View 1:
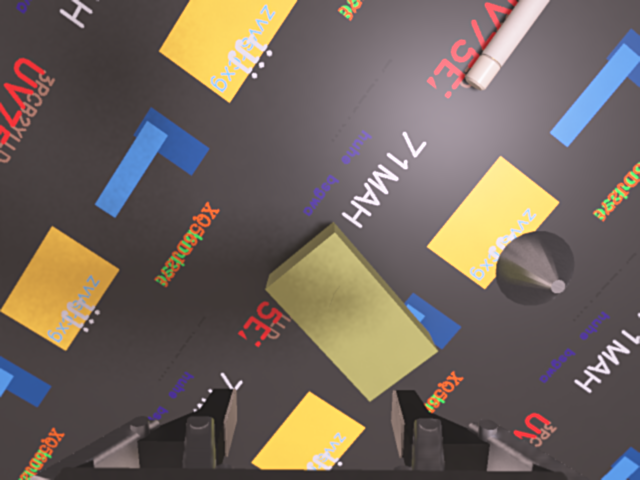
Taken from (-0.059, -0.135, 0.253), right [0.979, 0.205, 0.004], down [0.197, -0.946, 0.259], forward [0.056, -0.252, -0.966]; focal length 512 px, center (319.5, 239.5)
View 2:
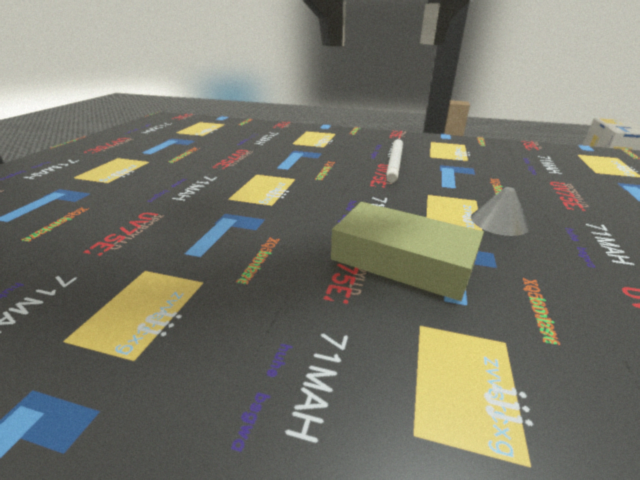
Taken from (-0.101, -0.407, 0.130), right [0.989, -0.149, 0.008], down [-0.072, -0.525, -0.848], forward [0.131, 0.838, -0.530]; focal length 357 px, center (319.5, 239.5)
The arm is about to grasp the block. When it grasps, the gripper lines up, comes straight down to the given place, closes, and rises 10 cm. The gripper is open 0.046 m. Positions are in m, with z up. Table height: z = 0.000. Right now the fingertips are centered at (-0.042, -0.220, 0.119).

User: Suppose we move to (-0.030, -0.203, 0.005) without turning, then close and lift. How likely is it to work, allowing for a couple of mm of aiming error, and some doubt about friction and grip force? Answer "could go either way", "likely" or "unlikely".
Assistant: unlikely

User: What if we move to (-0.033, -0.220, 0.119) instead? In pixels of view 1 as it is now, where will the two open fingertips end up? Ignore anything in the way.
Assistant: (265, 409) and (420, 410)

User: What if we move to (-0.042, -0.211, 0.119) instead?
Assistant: (242, 376) and (399, 378)

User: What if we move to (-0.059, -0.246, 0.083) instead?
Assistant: (194, 400) and (317, 401)

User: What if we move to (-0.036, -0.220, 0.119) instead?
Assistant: (257, 407) and (412, 409)
